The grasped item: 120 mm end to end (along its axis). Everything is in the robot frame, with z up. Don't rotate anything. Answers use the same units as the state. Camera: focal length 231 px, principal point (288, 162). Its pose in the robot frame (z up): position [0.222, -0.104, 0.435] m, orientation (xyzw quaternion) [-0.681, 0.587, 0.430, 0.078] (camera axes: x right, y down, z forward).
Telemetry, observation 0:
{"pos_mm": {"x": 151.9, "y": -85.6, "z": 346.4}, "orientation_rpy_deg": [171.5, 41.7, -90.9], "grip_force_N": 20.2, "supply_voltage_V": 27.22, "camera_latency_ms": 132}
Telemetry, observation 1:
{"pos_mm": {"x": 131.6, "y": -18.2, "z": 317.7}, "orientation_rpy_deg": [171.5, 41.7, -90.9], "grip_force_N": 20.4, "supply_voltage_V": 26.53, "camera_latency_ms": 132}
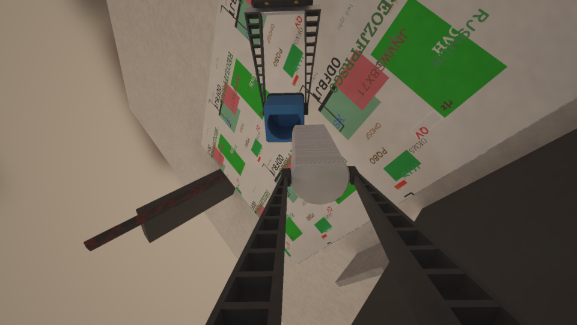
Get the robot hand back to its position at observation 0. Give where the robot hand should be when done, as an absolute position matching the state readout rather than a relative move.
{"x": 151.9, "y": -85.6, "z": 346.4}

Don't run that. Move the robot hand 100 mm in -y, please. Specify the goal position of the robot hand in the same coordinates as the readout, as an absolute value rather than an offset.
{"x": 131.6, "y": -118.2, "z": 317.7}
